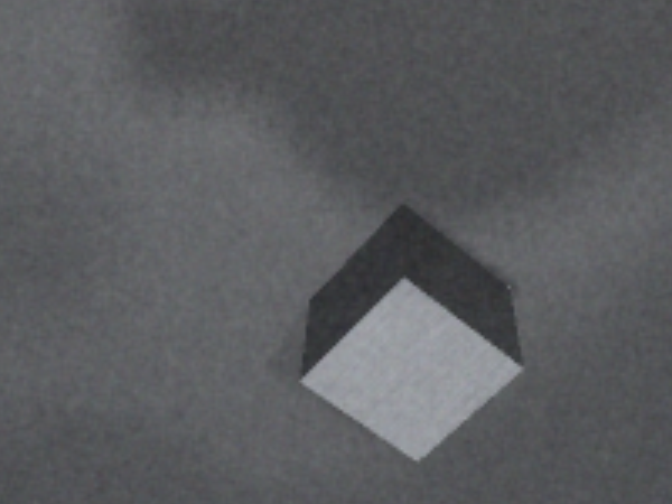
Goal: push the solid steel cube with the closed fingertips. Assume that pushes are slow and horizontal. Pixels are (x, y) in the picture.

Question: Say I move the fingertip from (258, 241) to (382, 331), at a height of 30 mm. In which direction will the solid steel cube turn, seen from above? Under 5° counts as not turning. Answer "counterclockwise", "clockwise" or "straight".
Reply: straight
